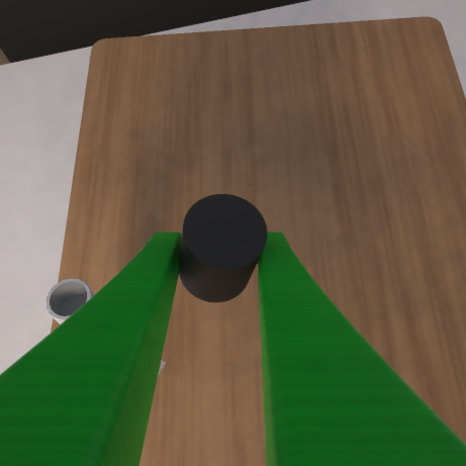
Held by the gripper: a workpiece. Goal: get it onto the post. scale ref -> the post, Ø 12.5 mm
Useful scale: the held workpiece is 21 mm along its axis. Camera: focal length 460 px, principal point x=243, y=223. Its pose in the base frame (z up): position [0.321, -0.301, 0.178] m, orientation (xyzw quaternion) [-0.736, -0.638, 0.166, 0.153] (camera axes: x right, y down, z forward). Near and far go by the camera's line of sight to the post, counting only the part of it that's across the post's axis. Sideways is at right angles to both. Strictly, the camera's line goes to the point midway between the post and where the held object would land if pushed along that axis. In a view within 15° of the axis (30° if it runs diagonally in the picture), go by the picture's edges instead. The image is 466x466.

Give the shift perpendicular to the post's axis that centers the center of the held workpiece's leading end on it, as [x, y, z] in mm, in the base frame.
[-2.7, -41.2, 2.3]
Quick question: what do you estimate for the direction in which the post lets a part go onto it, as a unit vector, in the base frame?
[0.08, -0.06, -0.99]
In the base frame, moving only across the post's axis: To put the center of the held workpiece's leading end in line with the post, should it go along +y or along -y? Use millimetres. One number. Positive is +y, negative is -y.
-41.2
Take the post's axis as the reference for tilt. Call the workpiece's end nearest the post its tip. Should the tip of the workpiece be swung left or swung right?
It should be swung right.
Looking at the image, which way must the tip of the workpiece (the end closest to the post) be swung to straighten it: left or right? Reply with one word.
right
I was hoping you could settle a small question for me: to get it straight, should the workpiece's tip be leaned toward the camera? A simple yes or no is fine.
Yes
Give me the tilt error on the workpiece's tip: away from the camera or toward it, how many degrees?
Away from the camera, 6°
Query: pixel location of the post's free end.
x=68, y=298
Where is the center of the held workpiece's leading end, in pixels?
x=214, y=268
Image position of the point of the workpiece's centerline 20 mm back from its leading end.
x=225, y=231
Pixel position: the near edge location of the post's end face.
x=75, y=317
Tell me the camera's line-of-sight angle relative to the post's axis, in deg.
30°
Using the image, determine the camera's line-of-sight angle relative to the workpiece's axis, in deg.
24°
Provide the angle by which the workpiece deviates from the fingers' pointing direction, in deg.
55°
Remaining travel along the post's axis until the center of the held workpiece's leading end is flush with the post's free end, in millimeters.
13.6 mm
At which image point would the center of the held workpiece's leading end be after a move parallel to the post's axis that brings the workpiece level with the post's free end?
x=217, y=289
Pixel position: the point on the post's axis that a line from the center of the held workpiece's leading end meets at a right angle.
x=50, y=278
